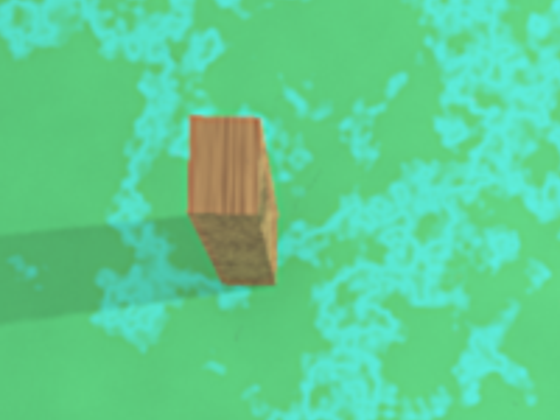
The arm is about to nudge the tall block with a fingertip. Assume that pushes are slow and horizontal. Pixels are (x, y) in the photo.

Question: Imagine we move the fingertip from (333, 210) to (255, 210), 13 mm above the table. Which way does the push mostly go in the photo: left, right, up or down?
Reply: left

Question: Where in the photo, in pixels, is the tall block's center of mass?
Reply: (238, 212)

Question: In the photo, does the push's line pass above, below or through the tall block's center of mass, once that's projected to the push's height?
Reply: Above it

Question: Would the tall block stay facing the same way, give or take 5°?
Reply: No
